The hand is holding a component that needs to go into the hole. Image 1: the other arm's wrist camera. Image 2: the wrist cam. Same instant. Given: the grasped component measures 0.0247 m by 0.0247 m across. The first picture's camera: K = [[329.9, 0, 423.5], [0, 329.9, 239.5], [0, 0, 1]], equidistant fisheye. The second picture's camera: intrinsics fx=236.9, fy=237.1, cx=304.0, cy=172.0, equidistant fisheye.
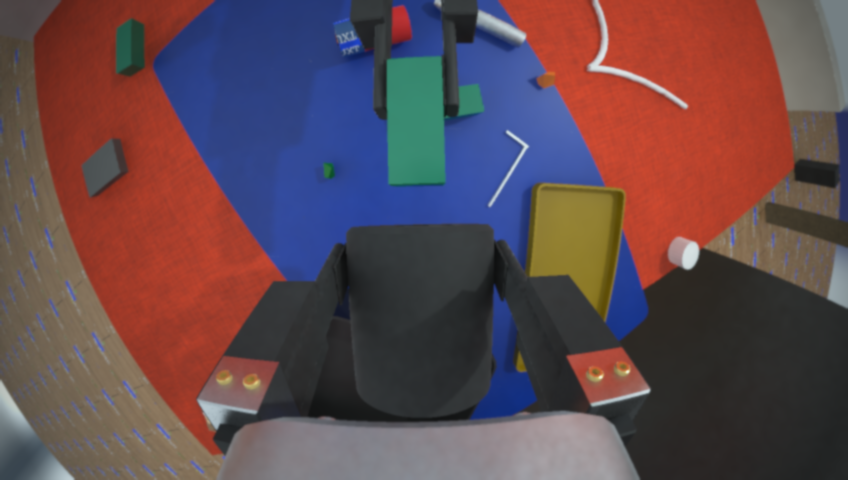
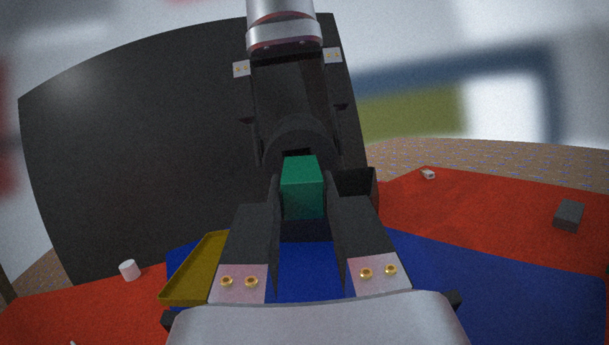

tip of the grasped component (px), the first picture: [419, 185]
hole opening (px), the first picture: [424, 225]
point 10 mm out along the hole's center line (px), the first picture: [424, 203]
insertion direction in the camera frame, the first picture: [0.02, 1.00, 0.06]
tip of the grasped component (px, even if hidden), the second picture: [301, 170]
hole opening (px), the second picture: [297, 162]
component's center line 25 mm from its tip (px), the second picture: [301, 181]
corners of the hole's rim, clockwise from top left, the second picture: [281, 151], [310, 147], [313, 173], [286, 177]
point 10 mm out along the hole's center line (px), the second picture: [298, 166]
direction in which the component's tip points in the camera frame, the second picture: [-0.03, -0.32, 0.95]
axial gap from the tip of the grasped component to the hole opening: 18.7 mm
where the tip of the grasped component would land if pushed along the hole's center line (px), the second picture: [300, 162]
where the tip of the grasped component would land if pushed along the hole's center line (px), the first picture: [419, 225]
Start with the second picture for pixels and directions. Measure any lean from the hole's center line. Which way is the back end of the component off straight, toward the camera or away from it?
Toward the camera, by 4°.
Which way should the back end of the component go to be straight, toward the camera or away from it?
Away from the camera, by 4°.
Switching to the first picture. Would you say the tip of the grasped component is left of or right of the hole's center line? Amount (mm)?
2.3 mm left
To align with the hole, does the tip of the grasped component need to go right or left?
right
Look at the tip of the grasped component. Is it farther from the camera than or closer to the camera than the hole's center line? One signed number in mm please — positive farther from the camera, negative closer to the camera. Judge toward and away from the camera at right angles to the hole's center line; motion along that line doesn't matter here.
0.1
